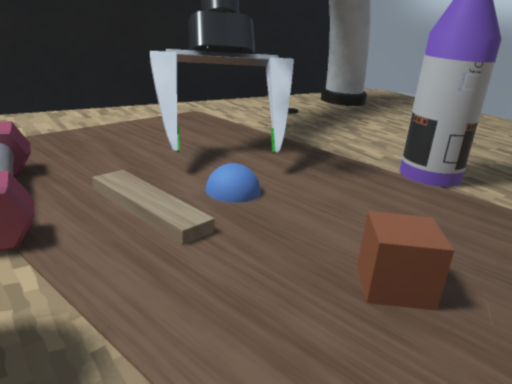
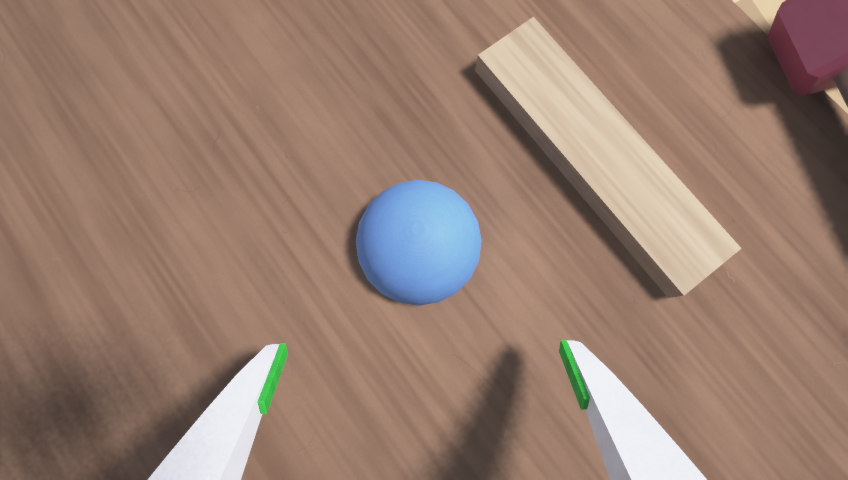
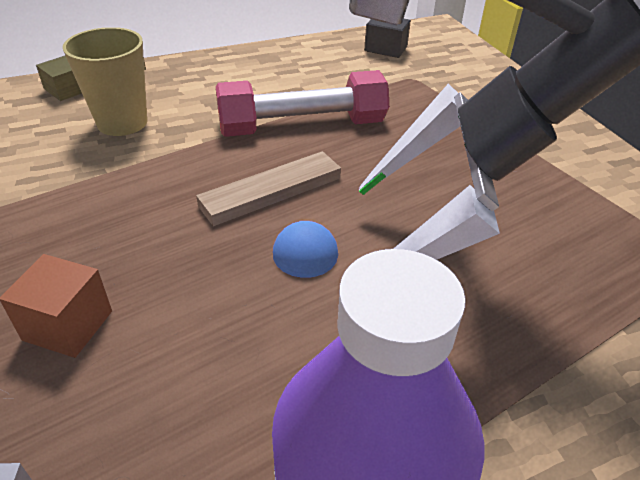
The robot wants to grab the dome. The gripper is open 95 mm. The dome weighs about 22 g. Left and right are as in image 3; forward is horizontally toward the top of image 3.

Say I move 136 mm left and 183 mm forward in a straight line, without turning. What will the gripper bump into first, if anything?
The dome
